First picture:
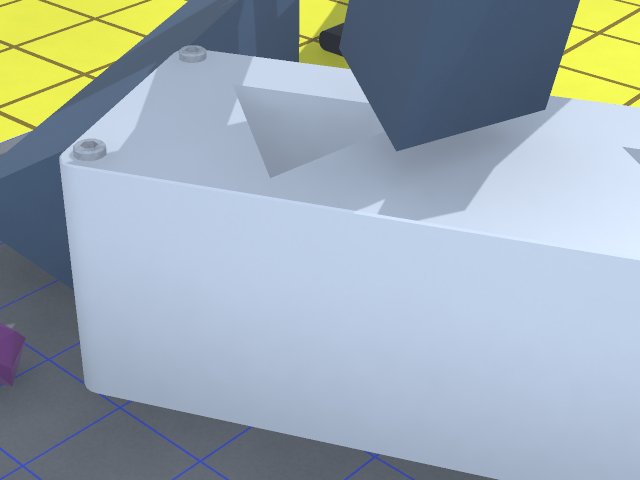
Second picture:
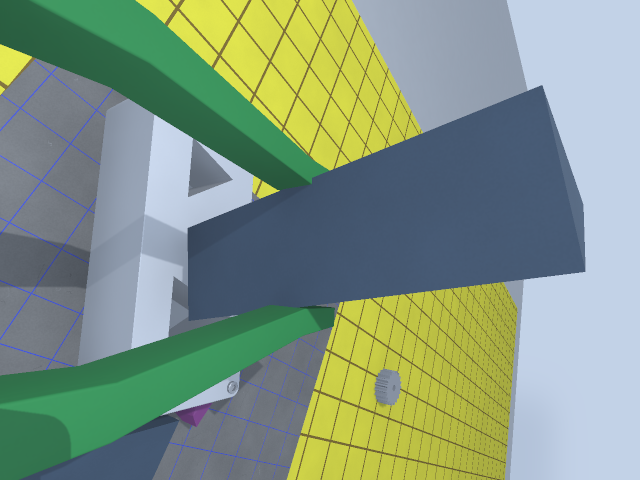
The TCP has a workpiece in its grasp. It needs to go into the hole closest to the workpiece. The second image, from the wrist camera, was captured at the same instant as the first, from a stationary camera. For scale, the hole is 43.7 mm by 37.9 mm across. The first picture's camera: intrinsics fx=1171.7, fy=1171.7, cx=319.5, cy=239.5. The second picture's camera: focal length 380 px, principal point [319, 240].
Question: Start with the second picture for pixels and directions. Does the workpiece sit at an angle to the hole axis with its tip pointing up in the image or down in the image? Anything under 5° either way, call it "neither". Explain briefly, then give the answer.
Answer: Tip at [211, 274]
50 mm back along its center line: [283, 256]
If it were straight, that would be at [287, 277]
The difference has a component of 20.1 px up in the image
At about 2.48 px/mm, that's 20.1 / 2.48 = 8.1 mm
Its tail end leans asin(8.1 / 50) = 9° that way, so its tip points down in the image
Final answer: Down

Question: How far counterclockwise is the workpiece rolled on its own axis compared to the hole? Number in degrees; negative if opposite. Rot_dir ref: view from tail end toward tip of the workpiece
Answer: 0

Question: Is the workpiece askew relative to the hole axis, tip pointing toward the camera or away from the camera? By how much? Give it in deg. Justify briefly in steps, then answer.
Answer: Tip at [211, 274]
50 mm back along its center line: [283, 256]
If it were straight, that would be at [287, 277]
The difference has a component of 4.9 px toward the camera
At about 1.72 px/mm, that's 4.9 / 1.72 = 2.8 mm
Its tail end leans asin(2.8 / 50) = 3° that way, so its tip points away from the camera
Final answer: 3° away
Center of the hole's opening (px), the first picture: [311, 122]
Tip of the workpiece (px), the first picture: [427, 100]
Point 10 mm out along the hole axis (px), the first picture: [312, 75]
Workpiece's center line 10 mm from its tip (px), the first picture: [439, 52]
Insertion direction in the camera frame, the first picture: [-0.01, 0.86, 0.51]
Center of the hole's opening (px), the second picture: [193, 322]
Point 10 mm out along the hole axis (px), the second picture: [205, 324]
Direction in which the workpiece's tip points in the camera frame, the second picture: [-0.76, 0.20, 0.62]
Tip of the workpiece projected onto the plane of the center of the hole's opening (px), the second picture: [200, 273]
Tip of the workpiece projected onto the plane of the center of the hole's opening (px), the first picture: [424, 142]
